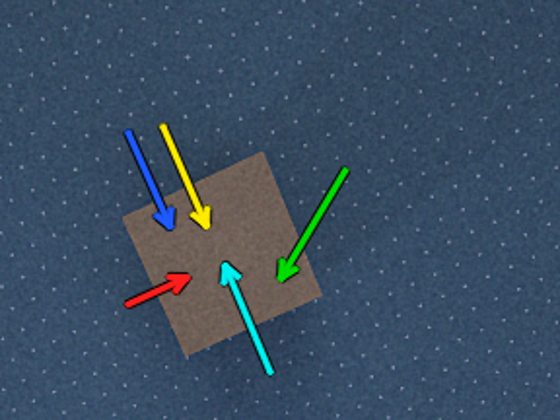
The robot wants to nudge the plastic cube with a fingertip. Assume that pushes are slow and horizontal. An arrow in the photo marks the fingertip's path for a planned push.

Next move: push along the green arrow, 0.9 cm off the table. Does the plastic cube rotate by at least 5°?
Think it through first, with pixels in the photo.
The push goes from (345, 170) to (281, 278).
In the photo, it goes mostly down.
The center of mass is at (222, 258).
The push's line passes right of the center of mass.
Pushing down, right of the center of mass, turns it clockwise.
Answer: Yes.
